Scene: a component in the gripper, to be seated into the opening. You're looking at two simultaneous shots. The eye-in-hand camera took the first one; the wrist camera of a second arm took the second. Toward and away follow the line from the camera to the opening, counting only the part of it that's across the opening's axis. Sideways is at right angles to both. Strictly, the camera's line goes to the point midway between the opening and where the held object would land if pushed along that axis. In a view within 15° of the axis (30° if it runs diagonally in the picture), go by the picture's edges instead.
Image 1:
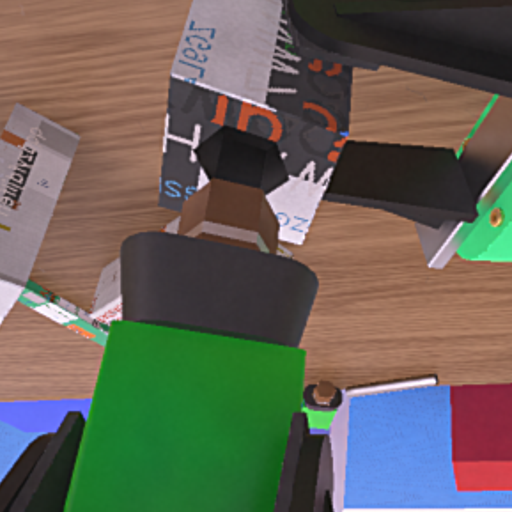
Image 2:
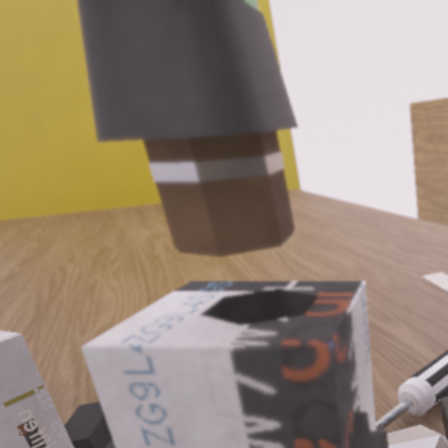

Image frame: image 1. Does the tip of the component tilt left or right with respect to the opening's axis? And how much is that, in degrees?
left, 1°
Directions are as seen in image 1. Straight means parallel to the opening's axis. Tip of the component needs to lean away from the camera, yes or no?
Yes
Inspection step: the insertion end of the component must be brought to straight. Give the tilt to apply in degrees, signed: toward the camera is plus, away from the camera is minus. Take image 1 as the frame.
-3°
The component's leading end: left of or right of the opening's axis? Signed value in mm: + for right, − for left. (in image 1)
-0.1
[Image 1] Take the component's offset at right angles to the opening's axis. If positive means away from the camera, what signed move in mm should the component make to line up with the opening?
-1.8 mm
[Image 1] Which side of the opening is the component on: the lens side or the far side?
the far side
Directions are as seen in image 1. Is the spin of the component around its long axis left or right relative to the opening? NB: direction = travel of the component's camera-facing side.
left
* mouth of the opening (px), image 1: (242, 165)
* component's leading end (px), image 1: (233, 210)
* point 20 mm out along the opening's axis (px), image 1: (226, 251)
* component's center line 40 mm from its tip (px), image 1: (199, 426)
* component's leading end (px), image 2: (239, 242)
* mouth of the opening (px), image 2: (262, 305)
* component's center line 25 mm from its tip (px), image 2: (189, 34)
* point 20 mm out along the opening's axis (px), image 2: (238, 162)
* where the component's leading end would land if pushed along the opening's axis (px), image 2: (250, 305)
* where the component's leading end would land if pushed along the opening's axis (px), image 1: (240, 172)
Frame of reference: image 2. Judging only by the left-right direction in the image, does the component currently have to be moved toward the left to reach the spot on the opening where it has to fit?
No
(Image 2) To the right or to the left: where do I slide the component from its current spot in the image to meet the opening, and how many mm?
To the right, 1.6 mm
